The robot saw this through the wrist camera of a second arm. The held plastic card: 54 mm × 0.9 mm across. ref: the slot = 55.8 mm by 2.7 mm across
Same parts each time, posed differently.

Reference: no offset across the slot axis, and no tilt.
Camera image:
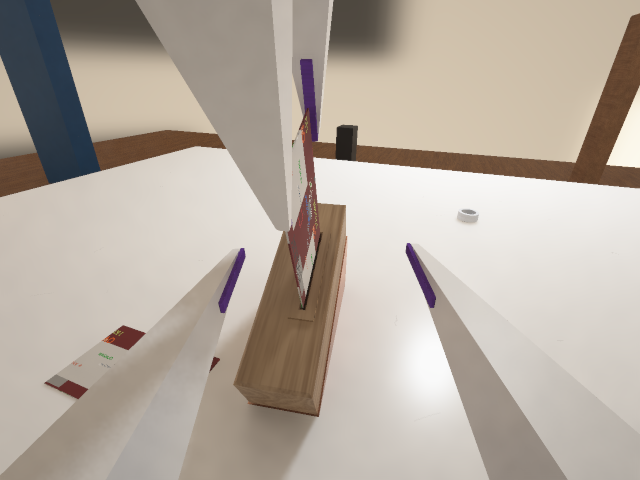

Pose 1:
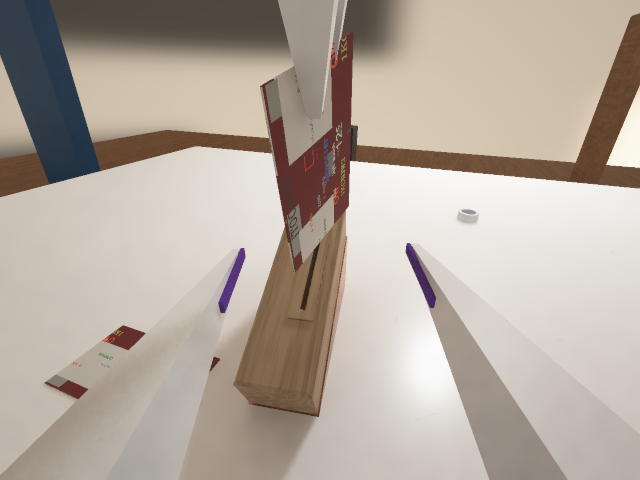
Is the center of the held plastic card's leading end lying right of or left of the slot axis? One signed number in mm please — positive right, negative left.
8.4
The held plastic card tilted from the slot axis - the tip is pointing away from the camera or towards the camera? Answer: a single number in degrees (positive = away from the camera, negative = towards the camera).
-2.7

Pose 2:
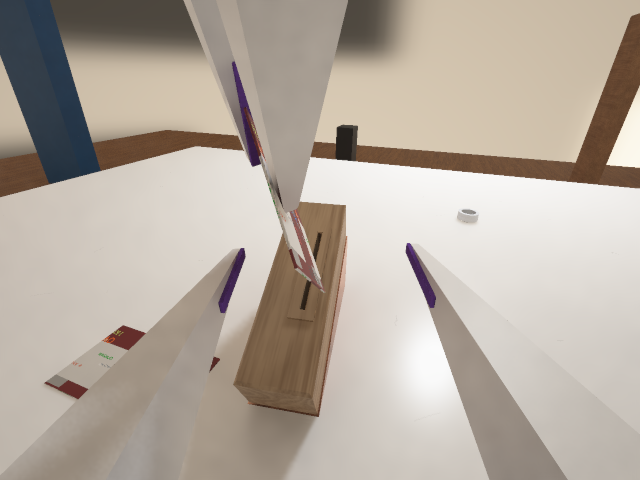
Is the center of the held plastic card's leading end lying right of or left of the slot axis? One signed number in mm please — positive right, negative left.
0.1
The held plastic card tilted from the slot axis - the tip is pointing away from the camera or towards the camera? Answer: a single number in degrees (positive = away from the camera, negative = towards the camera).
25.3

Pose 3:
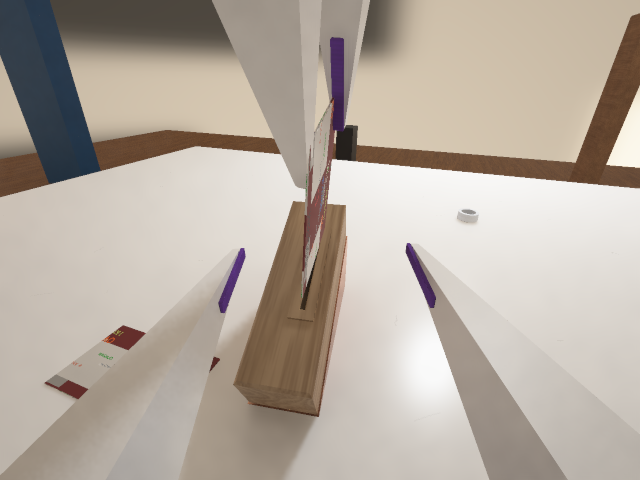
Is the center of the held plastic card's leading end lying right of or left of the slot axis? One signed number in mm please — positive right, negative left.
1.9
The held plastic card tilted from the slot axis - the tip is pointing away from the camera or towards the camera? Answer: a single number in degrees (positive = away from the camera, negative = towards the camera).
-4.4

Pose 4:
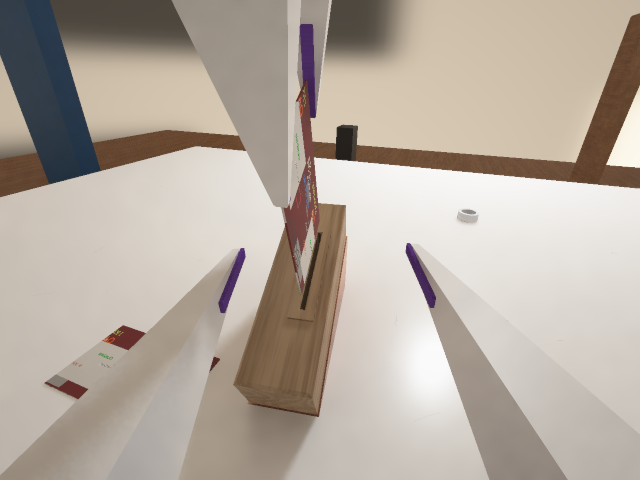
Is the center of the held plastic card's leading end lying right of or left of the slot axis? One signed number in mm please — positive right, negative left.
0.5
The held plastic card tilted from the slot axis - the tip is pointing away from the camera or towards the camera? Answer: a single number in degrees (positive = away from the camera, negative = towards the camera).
0.0

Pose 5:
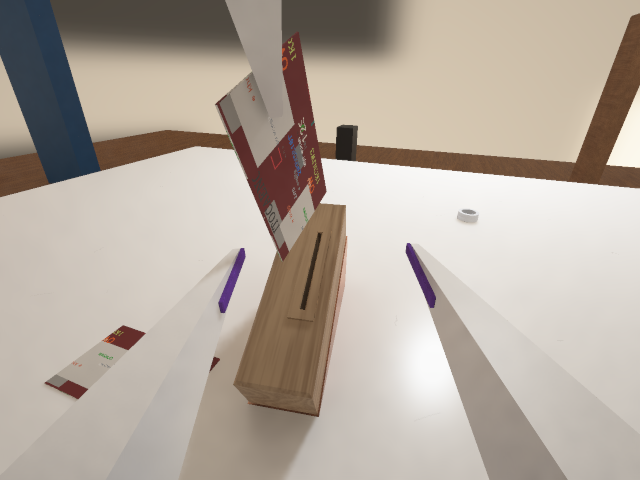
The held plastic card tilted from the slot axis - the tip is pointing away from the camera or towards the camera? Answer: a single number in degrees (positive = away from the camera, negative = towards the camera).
0.7

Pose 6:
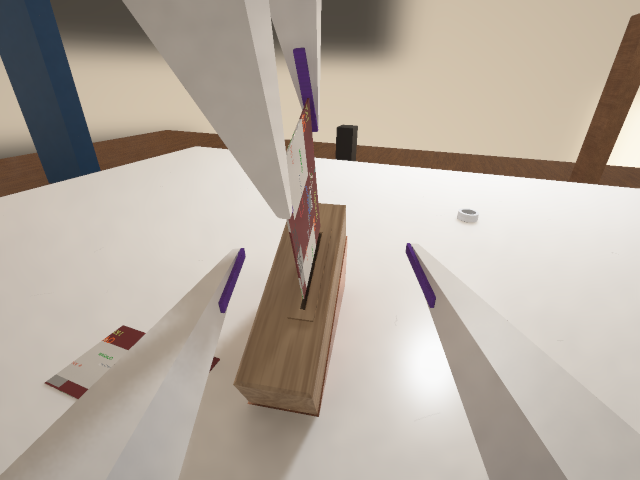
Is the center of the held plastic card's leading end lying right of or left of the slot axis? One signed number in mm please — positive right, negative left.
0.9
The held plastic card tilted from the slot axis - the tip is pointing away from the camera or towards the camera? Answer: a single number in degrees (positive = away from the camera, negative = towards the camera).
0.0

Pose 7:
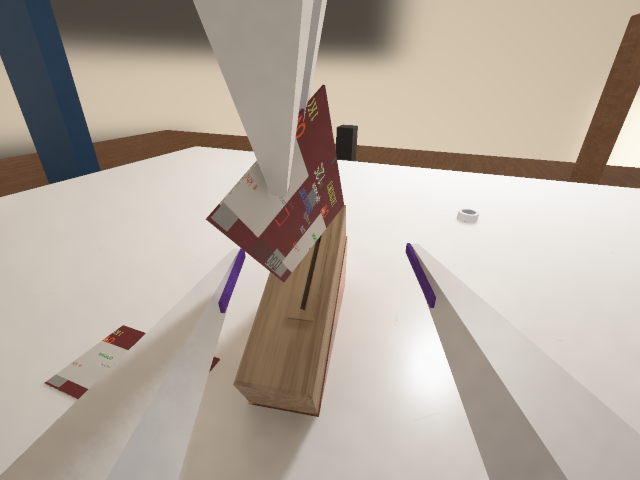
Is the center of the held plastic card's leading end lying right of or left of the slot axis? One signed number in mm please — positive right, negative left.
3.3
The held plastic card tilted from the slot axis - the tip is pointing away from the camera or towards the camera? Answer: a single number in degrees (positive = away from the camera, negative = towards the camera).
19.7
